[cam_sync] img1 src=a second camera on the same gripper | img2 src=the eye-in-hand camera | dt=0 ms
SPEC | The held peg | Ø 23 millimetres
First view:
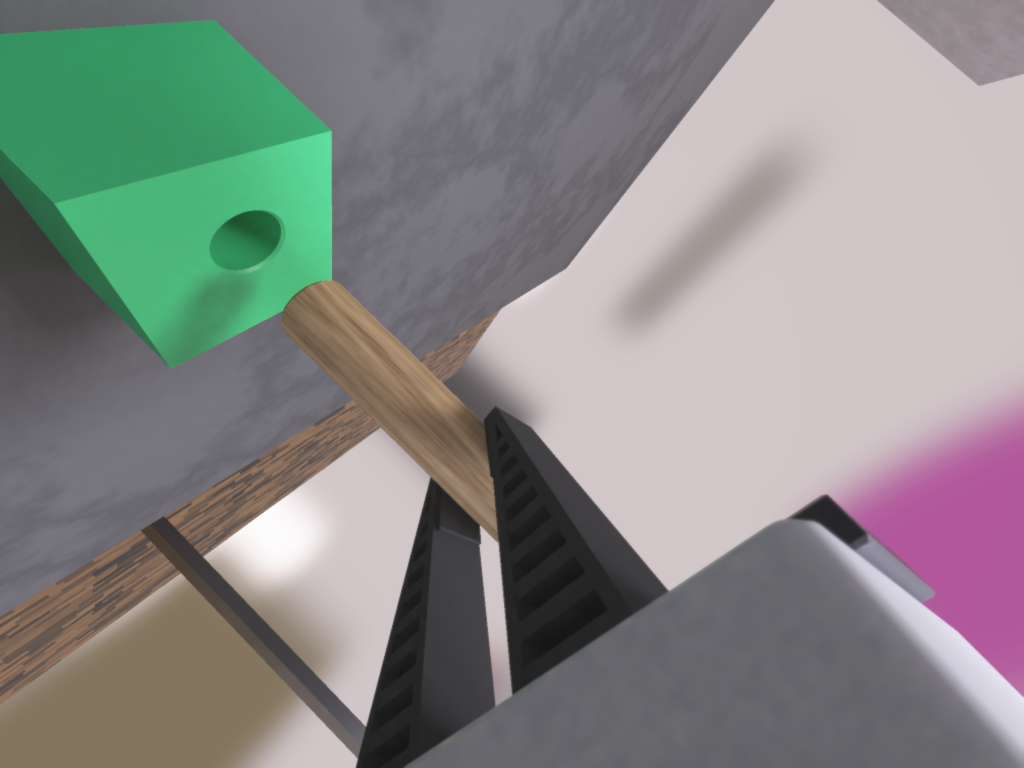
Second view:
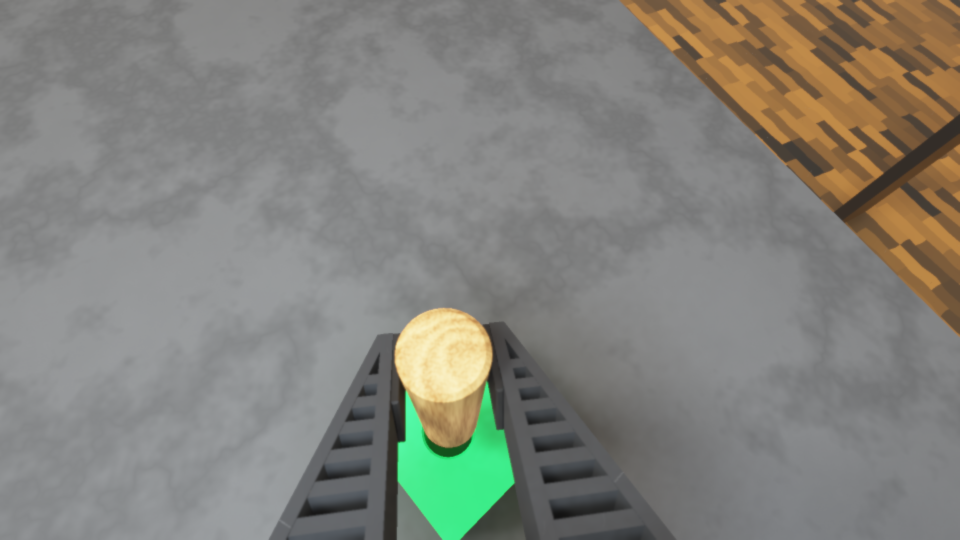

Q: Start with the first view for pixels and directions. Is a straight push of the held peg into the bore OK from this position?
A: No. Shift the held peg 1 mm up in the image and 1 mm towards the camera. Then slide it straight in.
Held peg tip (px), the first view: (309, 304)
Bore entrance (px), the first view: (249, 243)
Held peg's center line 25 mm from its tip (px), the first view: (364, 358)
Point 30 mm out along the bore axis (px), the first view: (314, 307)
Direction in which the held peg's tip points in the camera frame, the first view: [-0.72, -0.69, 0.05]
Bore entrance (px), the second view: (448, 430)
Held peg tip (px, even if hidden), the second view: (449, 418)
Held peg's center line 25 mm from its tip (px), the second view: (448, 407)
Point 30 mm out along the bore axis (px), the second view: (447, 419)
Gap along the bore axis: 28 mm
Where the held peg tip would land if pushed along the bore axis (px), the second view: (450, 428)
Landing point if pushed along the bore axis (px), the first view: (250, 246)
